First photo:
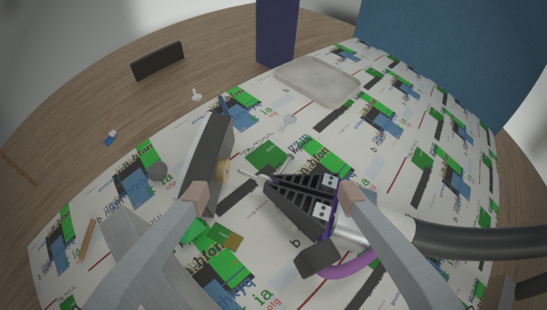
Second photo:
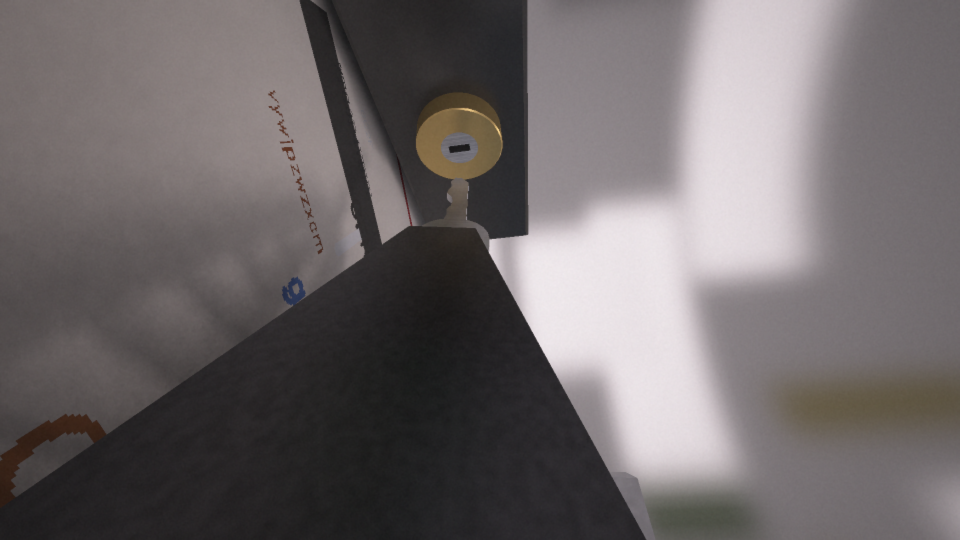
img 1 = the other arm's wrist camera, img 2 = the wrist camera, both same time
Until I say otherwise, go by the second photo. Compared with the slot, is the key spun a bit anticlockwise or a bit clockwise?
clockwise
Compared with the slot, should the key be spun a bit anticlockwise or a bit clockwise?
anticlockwise
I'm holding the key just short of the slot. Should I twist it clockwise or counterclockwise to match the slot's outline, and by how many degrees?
Counterclockwise, 10 degrees.
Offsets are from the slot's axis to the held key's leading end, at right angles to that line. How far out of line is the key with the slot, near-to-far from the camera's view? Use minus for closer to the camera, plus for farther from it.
+3.6 mm
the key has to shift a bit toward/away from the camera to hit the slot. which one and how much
toward, 3.6 mm
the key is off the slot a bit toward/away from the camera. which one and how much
away, 3.6 mm
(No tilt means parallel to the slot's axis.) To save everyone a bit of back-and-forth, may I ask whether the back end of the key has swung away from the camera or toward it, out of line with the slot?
Toward
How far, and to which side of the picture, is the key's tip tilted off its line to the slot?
3° to the right
